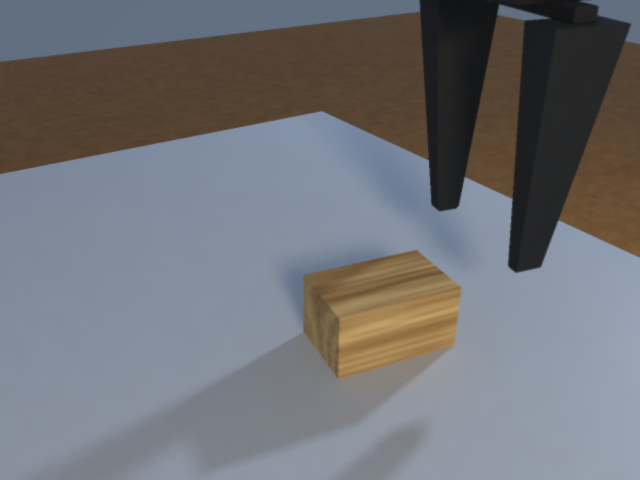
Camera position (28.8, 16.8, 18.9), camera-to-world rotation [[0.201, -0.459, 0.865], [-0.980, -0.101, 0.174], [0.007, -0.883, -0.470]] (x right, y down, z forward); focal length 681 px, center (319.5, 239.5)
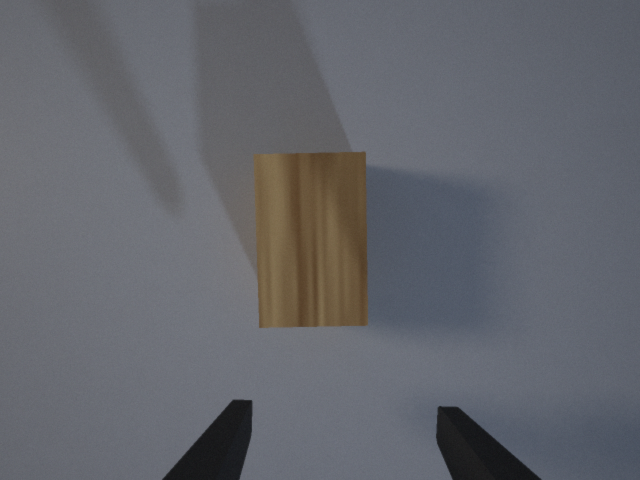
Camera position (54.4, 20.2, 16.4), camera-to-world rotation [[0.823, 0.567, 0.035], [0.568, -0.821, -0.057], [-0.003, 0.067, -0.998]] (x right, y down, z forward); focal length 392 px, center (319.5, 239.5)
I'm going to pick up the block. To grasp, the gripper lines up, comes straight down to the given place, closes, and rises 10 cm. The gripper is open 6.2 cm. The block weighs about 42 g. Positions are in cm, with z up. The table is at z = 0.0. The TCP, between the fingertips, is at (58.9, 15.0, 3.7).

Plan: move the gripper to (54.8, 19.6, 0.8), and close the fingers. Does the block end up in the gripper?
Yes.
